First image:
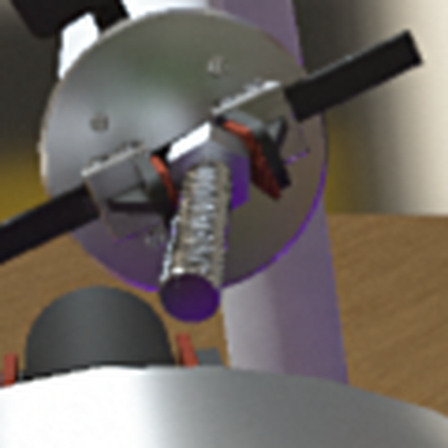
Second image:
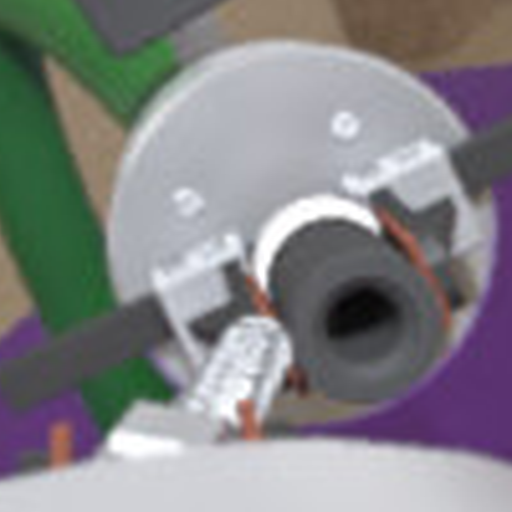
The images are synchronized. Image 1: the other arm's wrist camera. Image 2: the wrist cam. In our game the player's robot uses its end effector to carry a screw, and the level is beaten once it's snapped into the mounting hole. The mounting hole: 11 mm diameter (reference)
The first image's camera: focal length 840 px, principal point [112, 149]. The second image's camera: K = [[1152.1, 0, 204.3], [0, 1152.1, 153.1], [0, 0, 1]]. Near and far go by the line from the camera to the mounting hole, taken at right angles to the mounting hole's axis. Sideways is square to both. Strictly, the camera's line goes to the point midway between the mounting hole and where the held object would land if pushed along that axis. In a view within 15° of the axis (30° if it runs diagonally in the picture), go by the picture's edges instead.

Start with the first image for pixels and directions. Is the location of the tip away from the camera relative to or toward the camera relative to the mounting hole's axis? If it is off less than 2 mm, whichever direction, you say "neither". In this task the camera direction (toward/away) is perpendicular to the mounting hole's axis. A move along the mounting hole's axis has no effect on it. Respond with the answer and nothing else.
toward
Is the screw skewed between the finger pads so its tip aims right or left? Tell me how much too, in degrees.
left, 18 degrees
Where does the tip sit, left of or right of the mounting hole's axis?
right
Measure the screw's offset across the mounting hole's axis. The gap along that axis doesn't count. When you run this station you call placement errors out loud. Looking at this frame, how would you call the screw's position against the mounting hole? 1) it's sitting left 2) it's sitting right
2
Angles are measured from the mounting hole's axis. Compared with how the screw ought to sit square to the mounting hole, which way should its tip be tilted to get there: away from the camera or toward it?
Toward it
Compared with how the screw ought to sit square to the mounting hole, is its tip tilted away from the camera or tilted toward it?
Away from the camera
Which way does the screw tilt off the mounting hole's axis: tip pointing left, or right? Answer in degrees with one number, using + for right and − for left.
-15
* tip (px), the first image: [188, 297]
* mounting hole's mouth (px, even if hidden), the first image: [97, 351]
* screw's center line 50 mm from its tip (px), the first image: [211, 168]
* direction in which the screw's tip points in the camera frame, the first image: [-0.17, 0.37, -0.91]
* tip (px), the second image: [257, 350]
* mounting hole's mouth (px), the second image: [367, 329]
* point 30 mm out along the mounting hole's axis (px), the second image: [417, 399]
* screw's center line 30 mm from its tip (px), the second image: [208, 433]
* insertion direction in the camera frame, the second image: [-0.05, -0.11, 0.99]
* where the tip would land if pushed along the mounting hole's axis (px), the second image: [254, 343]
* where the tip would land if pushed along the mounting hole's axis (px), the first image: [192, 308]
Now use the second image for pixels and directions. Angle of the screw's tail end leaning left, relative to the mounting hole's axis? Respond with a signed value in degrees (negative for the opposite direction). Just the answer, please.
15
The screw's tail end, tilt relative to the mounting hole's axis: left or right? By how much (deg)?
left, 15 degrees
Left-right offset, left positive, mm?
15 mm
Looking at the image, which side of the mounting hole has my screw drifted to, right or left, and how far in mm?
Left, 15 mm
